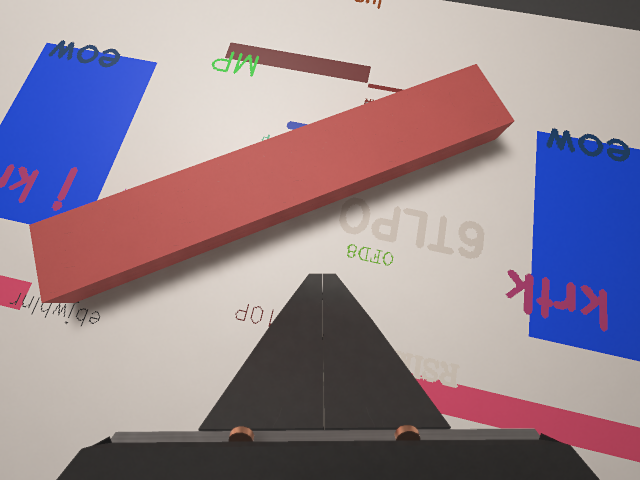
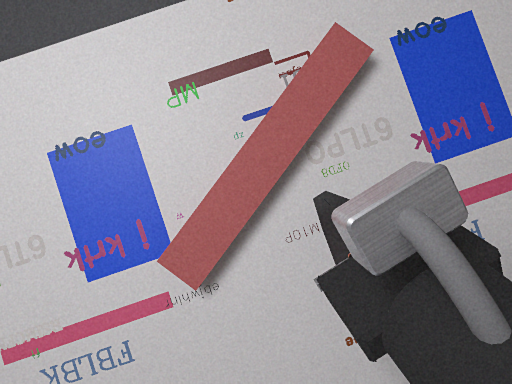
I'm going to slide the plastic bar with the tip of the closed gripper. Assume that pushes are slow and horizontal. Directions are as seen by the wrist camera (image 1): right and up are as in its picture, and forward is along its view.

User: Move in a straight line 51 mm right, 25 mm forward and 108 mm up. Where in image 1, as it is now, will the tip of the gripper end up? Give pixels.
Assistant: (403, 102)

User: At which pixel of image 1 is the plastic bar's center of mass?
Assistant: (283, 178)

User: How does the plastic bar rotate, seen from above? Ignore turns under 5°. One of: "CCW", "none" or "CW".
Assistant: CCW

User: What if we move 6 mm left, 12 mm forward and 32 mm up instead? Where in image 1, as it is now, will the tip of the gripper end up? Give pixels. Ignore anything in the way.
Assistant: (312, 220)
